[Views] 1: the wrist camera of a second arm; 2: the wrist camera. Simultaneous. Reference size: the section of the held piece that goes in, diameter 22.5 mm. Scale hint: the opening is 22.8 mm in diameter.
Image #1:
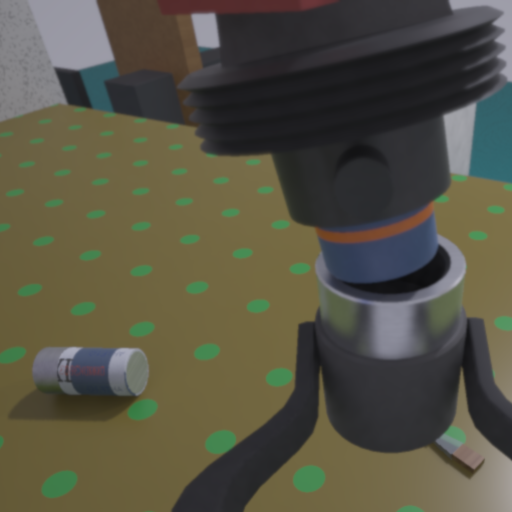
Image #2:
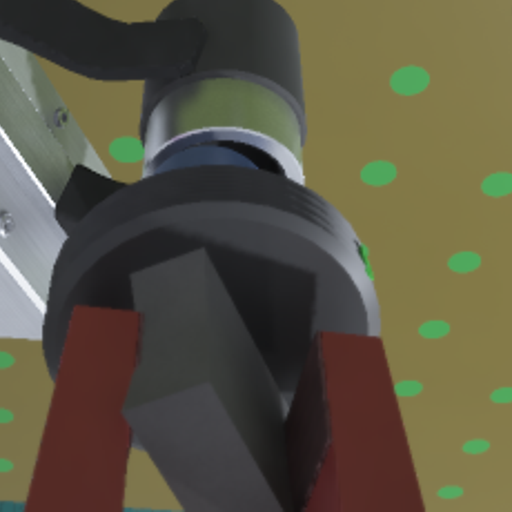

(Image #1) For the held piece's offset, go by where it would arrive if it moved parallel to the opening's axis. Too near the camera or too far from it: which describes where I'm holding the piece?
Too near the camera.

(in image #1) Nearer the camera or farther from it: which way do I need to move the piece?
Farther from it.

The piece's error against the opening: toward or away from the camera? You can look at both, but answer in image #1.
Toward

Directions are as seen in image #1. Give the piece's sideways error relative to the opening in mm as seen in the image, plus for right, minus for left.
-1.6 mm

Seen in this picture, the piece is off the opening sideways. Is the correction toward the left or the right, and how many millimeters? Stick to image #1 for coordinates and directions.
Toward the right, 1.6 mm

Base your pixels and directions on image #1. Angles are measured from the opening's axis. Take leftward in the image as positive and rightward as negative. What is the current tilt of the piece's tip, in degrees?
-10.2°

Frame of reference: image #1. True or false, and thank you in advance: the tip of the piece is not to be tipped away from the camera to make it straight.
False

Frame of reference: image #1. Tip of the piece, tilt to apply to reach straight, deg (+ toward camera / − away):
-6.5°

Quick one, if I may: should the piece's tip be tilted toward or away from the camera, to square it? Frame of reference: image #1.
Away
